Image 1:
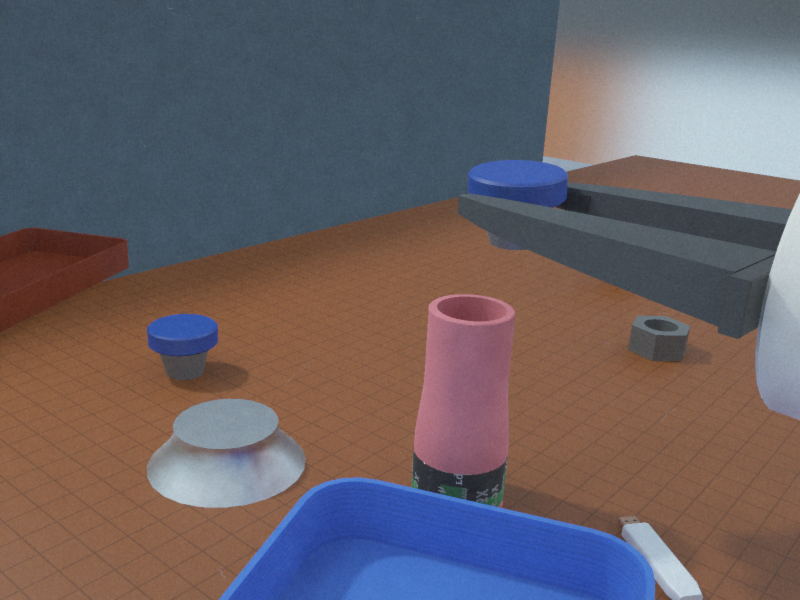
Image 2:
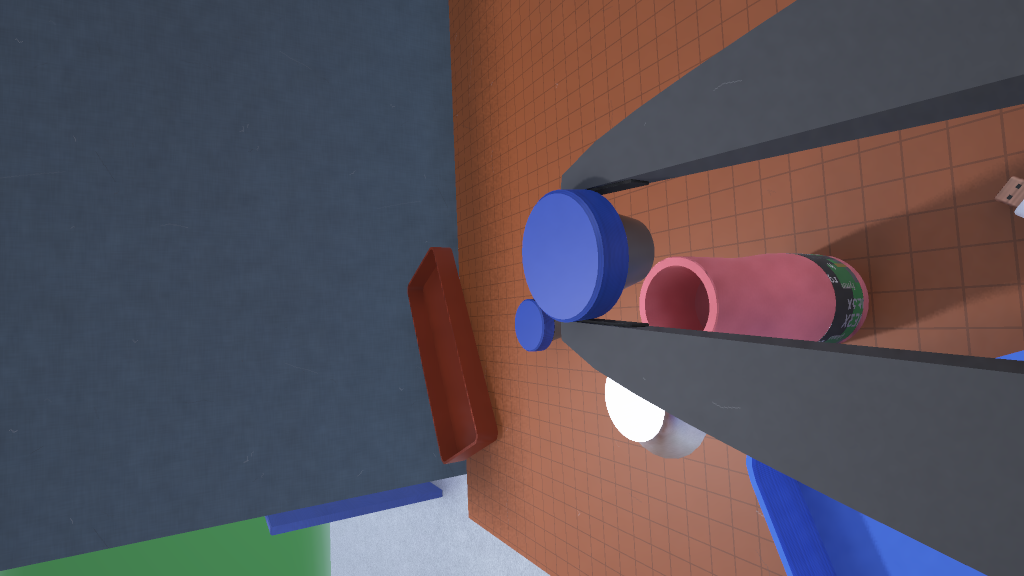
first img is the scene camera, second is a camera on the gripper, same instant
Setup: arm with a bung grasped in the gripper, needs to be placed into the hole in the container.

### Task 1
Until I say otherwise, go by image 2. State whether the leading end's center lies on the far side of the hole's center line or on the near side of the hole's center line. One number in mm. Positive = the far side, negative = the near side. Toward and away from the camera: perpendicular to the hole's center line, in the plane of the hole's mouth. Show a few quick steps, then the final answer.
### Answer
Image 2: leading end at (629, 251), hole at (674, 305)
Image 1: leading end at (514, 241), hole at (472, 308)
Let g be the gap along the axis, d the offset away from image 2's camera, and s the offset downward in image 2
s ≈ -17.4 mm
In image 2 it looks 12.1 mm out along the axis: 0.66 g + 0.75 d + 0.05 s = 12.1
In image 1 it looks 27.0 mm out along the axis: 0.94 g + 0.22 d - 0.27 s = 27.0
Solving: g = 24.8 mm, d = -4.5 mm
Answer: -4.5
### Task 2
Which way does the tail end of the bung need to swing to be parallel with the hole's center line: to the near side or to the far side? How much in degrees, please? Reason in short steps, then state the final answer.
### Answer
Leading end at (629, 251)
20 mm back along its center line: (577, 255)
If it were straight, that would be at (577, 248)
The difference has a component of 0.0 px to the near side
At about 2.24 px/mm, that's 0.0 / 2.24 = 0.0 mm
Its tail end leans asin(0.0 / 20) = 0° that way
Answer: 0°
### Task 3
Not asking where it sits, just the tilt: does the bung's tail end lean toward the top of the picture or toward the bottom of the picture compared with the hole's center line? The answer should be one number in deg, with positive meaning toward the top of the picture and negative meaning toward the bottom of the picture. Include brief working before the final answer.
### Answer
Leading end at (629, 251)
20 mm back along its center line: (577, 255)
If it were straight, that would be at (577, 248)
The difference has a component of 6.3 px toward the bottom of the picture
At about 3.54 px/mm, that's 6.3 / 3.54 = 1.8 mm
Its tail end leans asin(1.8 / 20) = 5° that way, so its leading end points toward the top of the picture
Answer: -5
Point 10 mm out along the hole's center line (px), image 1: (474, 283)
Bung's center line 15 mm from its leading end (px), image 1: (516, 203)
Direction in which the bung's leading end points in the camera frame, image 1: [0.02, 0.92, 0.40]
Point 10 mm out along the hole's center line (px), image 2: (653, 306)
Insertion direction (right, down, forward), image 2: [0.87, -0.01, 0.50]
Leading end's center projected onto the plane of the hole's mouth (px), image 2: (685, 253)
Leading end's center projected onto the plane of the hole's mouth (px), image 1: (508, 302)
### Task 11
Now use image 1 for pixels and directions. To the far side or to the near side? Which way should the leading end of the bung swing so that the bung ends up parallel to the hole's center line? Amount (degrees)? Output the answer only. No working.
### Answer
4° to the near side
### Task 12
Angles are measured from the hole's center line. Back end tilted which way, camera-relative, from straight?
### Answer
Toward the camera.
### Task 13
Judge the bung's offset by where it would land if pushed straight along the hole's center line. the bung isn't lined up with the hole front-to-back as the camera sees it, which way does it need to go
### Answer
forward, toward the camera
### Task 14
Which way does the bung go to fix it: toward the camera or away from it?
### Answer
Toward the camera, 11.2 mm.
